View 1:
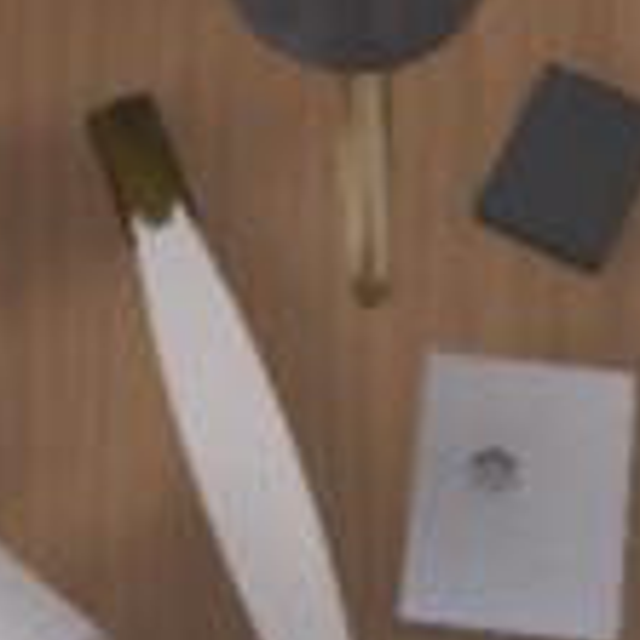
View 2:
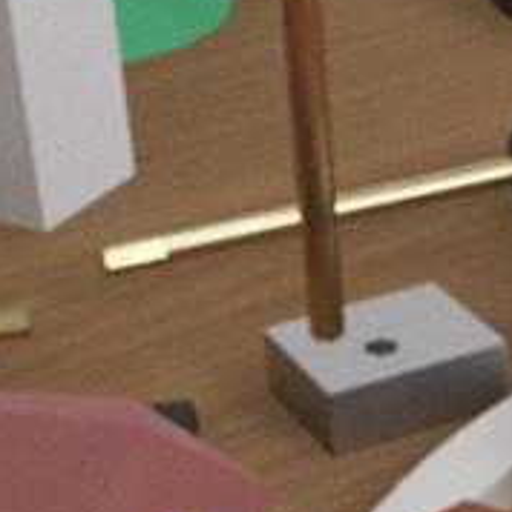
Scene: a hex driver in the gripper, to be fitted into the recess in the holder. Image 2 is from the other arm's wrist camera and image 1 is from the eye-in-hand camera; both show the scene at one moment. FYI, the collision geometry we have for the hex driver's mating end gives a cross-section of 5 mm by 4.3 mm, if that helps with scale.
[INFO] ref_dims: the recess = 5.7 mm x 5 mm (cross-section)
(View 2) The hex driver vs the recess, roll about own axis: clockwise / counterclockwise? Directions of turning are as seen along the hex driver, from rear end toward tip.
counterclockwise
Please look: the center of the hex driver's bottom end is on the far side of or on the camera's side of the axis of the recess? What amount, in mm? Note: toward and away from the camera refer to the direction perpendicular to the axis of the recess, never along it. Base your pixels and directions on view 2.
camera's side, 19.6 mm
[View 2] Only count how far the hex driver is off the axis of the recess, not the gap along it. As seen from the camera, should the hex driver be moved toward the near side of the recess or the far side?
far
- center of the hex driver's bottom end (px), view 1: [371, 289]
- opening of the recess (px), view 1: [493, 471]
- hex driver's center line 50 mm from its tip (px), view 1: [363, 111]
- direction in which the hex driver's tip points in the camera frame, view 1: [0.04, 0.41, 0.91]
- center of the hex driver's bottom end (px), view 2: [327, 335]
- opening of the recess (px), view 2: [380, 347]
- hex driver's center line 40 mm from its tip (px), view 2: [304, 50]
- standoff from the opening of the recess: 13.3 mm
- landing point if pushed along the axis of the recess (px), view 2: [333, 419]
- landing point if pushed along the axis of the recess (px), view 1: [373, 324]
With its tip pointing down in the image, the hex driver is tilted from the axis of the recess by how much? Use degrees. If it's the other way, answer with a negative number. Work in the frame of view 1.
+1
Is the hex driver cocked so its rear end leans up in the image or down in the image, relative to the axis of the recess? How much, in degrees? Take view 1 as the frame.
up, 1 degree
